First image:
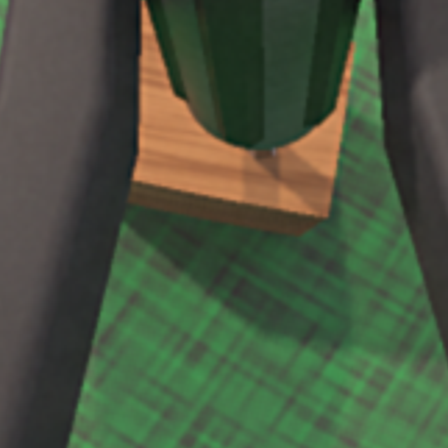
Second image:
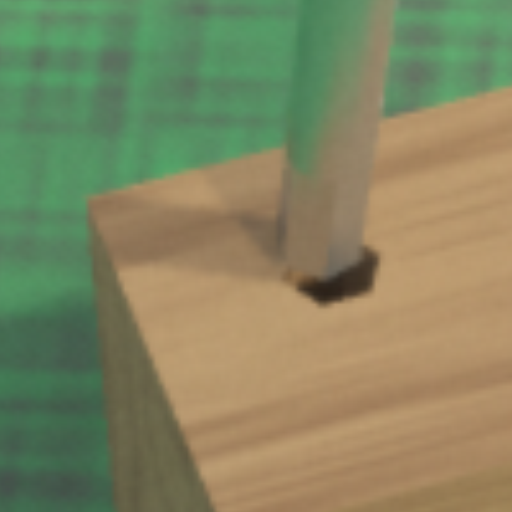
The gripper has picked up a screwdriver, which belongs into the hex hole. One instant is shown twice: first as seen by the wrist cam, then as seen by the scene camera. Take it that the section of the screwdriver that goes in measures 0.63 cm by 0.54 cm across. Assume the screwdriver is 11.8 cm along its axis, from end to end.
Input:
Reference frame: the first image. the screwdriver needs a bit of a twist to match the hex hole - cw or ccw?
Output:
cw
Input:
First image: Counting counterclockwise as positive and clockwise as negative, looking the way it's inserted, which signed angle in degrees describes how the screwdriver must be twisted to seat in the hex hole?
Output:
-20°
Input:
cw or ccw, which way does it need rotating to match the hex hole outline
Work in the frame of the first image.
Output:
cw
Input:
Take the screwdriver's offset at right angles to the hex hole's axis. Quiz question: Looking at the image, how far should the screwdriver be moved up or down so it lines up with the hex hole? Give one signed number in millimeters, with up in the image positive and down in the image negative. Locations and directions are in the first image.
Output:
+1.6 mm
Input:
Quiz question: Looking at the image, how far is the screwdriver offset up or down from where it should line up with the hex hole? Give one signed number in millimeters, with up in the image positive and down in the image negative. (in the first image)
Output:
-1.6 mm
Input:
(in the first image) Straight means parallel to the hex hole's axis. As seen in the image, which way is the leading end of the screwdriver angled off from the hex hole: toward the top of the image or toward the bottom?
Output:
bottom
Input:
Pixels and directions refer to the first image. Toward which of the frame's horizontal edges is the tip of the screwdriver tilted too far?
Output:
Toward the bottom edge
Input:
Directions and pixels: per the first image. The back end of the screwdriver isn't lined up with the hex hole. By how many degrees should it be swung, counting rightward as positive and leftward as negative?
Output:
+6°
